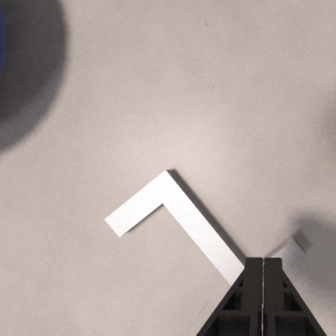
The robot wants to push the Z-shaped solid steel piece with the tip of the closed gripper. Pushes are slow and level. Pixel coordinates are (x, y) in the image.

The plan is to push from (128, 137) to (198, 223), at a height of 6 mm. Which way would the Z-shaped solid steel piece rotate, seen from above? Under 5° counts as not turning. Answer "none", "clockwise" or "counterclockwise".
none
